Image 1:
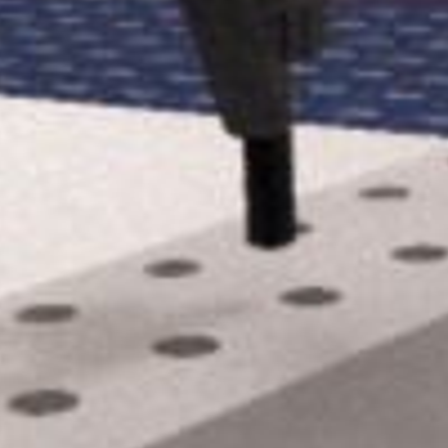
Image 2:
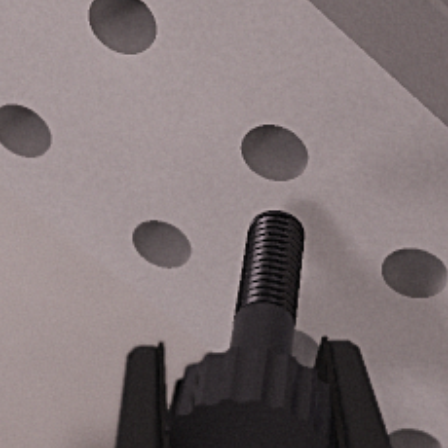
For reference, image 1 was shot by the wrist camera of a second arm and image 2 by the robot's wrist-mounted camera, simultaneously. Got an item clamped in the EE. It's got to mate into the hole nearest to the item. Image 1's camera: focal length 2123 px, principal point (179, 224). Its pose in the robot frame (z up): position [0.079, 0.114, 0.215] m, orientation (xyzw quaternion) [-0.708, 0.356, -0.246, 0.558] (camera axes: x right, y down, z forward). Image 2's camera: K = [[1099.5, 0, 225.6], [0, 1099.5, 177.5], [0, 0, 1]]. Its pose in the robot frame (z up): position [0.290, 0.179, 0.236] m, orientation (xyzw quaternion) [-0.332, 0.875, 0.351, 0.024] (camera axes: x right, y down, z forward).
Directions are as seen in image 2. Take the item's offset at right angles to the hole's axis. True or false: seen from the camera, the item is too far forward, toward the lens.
False

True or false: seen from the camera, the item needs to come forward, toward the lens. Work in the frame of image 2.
True

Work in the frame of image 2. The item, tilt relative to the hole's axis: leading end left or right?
left

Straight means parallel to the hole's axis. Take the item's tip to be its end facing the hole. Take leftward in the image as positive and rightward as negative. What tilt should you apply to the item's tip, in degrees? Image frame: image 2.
-9°

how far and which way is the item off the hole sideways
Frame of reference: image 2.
3.2 mm right

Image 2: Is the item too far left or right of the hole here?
right
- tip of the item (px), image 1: (271, 240)
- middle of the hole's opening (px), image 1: (310, 296)
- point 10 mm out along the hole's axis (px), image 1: (307, 211)
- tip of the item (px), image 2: (276, 230)
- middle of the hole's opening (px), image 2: (274, 153)
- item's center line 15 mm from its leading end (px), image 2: (262, 336)
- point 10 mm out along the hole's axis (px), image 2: (250, 211)
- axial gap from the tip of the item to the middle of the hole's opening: 7.4 mm
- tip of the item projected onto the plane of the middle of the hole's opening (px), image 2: (293, 187)
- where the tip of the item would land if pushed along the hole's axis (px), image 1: (273, 303)
